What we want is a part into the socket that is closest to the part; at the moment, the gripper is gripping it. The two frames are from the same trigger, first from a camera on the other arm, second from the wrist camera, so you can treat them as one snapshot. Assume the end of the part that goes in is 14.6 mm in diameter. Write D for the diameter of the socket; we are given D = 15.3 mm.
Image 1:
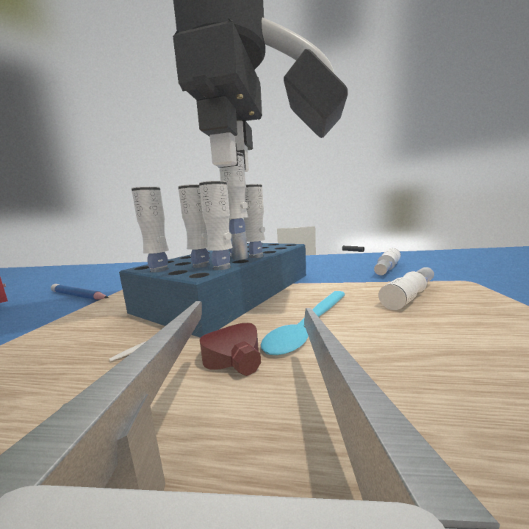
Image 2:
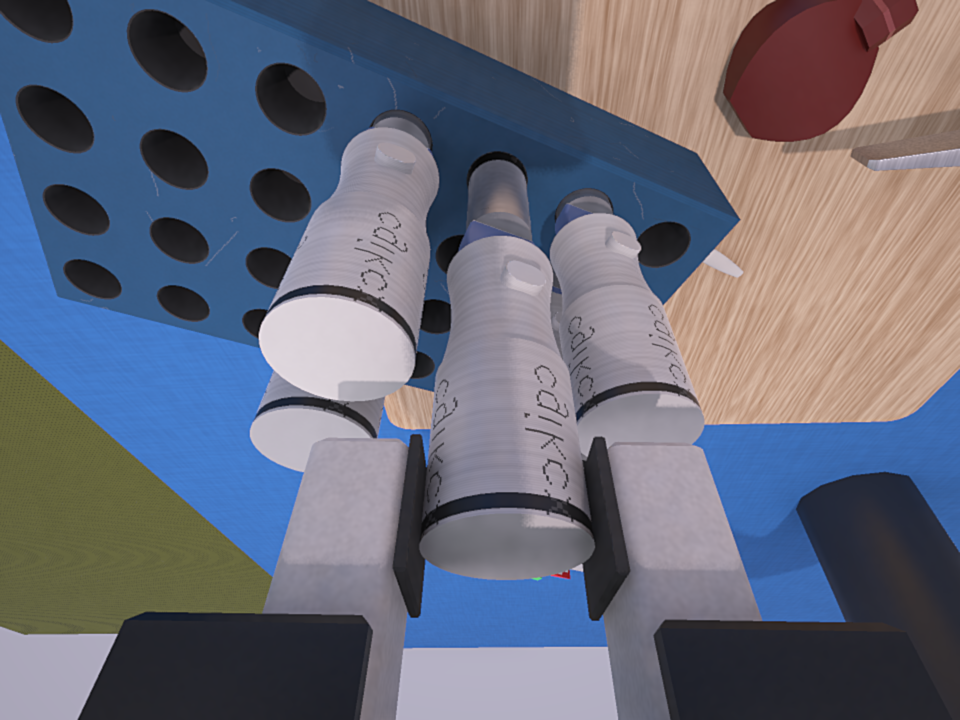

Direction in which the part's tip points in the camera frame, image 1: [0.07, 0.97, 0.22]
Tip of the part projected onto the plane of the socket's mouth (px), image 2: x=497, y=180
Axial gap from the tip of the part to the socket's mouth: 3.0 mm
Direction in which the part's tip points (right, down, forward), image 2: [0.01, -0.73, 0.68]
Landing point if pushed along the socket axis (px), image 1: x=240, y=261
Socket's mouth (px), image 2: x=497, y=181
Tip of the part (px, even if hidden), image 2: x=497, y=186
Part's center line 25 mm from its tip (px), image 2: x=498, y=244
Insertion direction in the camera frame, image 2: [0.01, -0.73, 0.68]
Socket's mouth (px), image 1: x=240, y=261
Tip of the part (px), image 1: x=240, y=258
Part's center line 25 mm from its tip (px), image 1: x=237, y=232
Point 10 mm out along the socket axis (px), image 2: x=497, y=201
